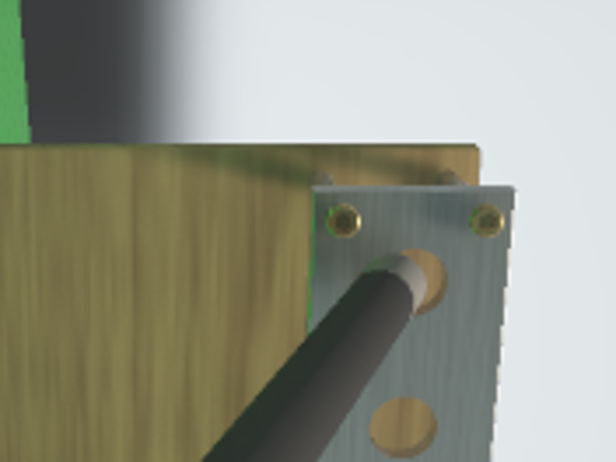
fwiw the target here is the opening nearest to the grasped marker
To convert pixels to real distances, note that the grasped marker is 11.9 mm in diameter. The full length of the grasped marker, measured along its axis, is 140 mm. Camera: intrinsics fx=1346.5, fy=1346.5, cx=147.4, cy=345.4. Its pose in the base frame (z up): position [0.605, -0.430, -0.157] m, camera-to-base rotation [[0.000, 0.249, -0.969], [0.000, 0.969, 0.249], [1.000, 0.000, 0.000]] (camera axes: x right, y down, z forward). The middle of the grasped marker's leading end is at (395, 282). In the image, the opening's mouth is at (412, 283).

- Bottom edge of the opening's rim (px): (410, 316)
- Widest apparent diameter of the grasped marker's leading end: 53 px
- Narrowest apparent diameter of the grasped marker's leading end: 50 px
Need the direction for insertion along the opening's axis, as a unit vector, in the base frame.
[-1.00, -0.08, 0.00]
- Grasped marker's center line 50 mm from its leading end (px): (332, 366)
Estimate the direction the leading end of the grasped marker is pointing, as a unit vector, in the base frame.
[-0.93, -0.07, 0.36]
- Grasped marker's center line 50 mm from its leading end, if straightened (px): (452, 375)
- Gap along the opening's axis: 3 mm
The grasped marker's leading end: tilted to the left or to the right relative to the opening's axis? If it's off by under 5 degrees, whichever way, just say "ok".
Right
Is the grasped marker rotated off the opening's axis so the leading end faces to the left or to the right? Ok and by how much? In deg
Right, 21 degrees
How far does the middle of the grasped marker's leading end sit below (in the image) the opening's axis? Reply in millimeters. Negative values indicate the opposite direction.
-1
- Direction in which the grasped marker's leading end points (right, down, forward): [0.36, -0.30, 0.89]
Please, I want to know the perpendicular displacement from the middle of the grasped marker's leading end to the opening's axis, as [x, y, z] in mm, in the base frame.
[-0.1, 0.9, 3.9]
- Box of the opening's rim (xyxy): [377, 249, 448, 316]
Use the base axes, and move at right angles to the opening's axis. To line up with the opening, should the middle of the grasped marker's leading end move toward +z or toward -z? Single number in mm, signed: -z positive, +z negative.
-4
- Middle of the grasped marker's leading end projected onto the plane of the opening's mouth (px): (392, 278)
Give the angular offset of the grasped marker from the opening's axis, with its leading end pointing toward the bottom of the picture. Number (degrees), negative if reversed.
0
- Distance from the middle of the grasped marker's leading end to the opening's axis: 4 mm
